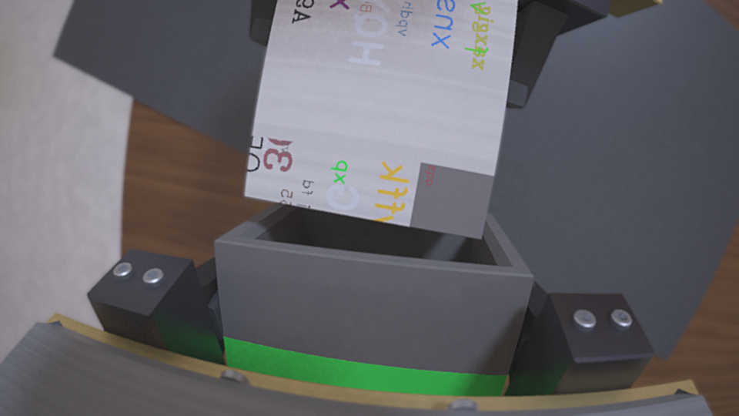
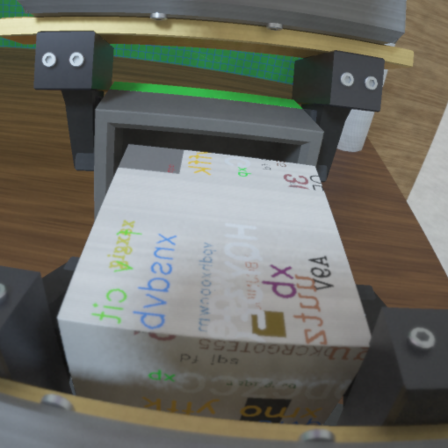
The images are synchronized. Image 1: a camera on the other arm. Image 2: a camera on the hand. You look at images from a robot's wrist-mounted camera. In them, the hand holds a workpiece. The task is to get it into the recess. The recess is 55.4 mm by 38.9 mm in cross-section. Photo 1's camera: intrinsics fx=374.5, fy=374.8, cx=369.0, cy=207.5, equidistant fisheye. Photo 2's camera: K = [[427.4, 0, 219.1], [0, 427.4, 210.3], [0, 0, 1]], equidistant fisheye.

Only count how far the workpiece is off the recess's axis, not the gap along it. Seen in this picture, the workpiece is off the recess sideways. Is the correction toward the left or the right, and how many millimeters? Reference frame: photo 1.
Toward the right, 3.5 mm

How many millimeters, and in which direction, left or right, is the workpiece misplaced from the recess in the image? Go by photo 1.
3.5 mm, left

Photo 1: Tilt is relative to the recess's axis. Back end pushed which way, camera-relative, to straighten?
Toward the camera.

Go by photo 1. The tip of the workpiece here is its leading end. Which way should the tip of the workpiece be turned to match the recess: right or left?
Right

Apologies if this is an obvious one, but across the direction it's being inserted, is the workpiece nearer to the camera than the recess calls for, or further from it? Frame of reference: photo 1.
further

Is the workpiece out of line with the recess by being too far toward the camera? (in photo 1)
No
